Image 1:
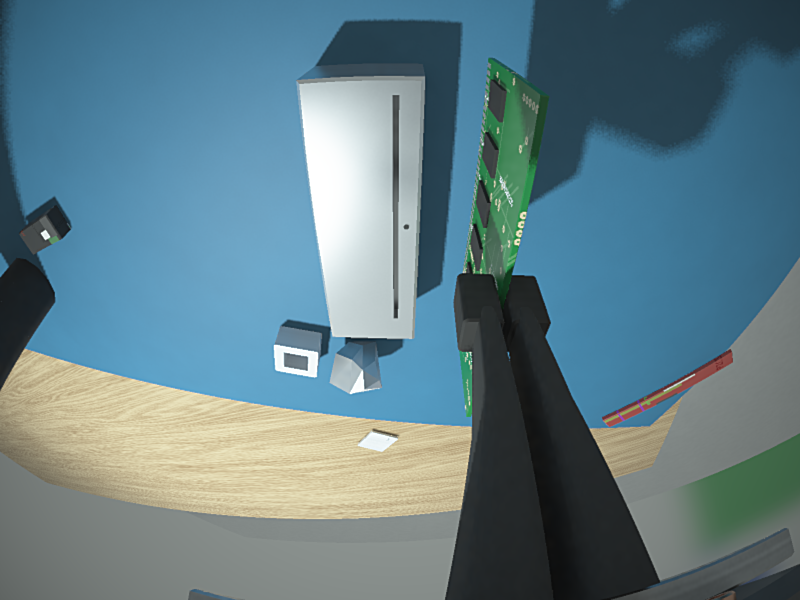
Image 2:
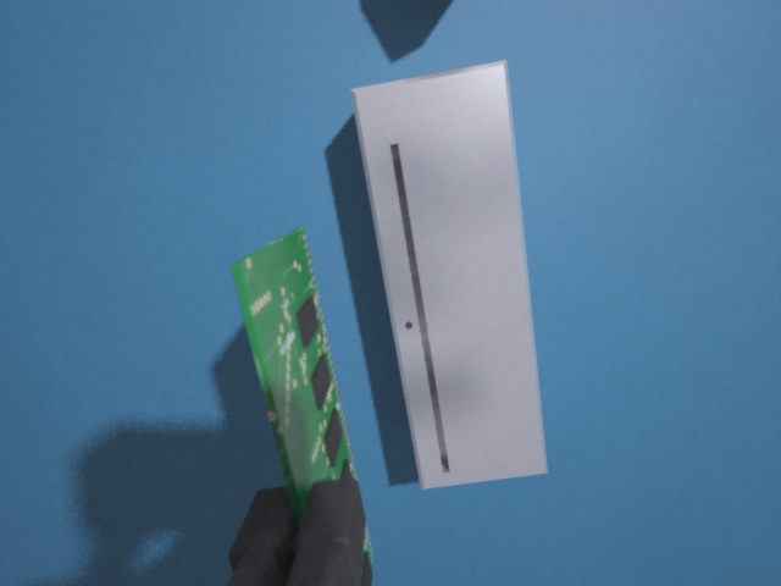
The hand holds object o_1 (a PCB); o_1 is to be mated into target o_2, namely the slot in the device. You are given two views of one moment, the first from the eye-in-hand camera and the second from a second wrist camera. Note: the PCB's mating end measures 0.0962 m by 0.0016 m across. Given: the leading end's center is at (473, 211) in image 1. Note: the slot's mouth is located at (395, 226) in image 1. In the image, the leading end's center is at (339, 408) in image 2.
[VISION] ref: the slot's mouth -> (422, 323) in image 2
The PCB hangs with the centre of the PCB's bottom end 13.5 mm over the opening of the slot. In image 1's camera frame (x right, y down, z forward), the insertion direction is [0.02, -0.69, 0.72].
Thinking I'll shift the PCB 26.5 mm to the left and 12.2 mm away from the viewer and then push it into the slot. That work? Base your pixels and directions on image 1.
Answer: Yes. It's already straight, so go ahead.
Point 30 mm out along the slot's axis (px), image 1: (392, 280)
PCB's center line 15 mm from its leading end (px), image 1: (480, 238)
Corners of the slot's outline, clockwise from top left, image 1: (392, 101), (399, 101), (398, 315), (393, 315)
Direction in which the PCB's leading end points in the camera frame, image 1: [0.01, -0.69, 0.73]
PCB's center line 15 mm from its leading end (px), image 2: (330, 440)
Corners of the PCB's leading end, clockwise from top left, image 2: (300, 237), (306, 236), (372, 550), (367, 551)
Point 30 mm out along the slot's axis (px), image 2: (428, 366)
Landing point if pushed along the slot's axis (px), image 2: (345, 385)
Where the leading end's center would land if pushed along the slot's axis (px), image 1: (468, 191)
